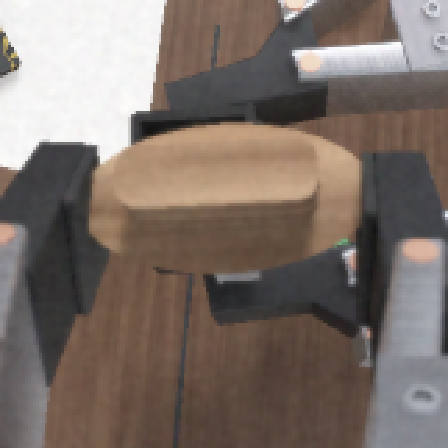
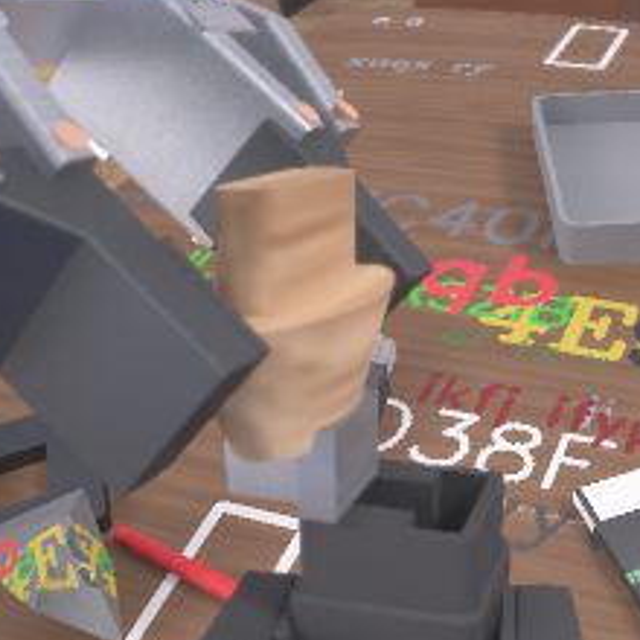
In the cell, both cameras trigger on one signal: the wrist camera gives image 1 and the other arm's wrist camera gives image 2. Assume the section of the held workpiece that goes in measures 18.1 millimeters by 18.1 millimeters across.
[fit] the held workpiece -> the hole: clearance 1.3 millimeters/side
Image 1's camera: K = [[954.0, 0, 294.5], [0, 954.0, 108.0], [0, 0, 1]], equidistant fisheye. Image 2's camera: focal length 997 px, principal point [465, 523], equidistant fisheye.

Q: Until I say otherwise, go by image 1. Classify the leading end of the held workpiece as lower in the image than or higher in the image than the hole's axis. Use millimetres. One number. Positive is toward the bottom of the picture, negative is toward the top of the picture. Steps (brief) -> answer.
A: Tip at [237, 233], hole at [193, 169]
Gap along the axis ≈ 2.3 mm
Pushed straight in, it lands at [238, 236]
Its miss has a component of 66.6 px toward the bottom of the picture
Scale that way ≈ 5.13 px/mm
Offset = 66.6 / 5.13 = 13.0 mm
=> 13.0
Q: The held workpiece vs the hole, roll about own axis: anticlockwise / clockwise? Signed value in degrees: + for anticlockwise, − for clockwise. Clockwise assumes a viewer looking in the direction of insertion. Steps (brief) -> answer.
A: Across its tip, its midline runs from [191, 235] to [284, 231]
Matched to the hole, that would run from [191, 236] to [284, 230]
So it's rolled about 1° clockwise
=> -1
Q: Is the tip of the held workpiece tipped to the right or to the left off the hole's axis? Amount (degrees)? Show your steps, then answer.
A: Tip at [237, 233]
30 mm back along its center line: [223, 195]
If it were straight, that would be at [225, 195]
The difference has a component of 1.9 px to the left
At about 6.43 px/mm, that's 1.9 / 6.43 = 0.3 mm
Its rear end leans asin(0.3 / 30) = 1° that way, so its tip points to the right
=> right, 1°
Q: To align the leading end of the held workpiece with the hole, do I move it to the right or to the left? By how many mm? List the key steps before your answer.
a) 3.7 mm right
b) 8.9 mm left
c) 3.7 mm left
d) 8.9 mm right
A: Tip at [237, 233], hole at [193, 169]
Gap along the axis ≈ 2.3 mm
Pushed straight in, it lands at [238, 236]
Its miss has a component of 46.7 px to the right
Scale that way ≈ 5.25 px/mm
Offset = 46.7 / 5.25 = 8.9 mm
=> b
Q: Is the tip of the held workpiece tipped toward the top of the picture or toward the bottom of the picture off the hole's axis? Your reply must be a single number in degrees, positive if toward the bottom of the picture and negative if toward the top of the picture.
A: 0
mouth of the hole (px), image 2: [406, 494]
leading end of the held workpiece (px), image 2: [297, 491]
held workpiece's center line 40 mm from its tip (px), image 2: [290, 202]
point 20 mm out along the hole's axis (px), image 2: [407, 361]
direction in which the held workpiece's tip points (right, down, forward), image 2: [-0.03, 0.91, 0.42]
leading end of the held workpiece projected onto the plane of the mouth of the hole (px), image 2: [298, 506]
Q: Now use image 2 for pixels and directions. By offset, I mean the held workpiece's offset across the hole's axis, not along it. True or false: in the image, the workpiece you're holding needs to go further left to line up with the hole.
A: False
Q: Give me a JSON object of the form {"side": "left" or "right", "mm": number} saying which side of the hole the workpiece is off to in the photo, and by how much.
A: {"side": "left", "mm": 15.4}
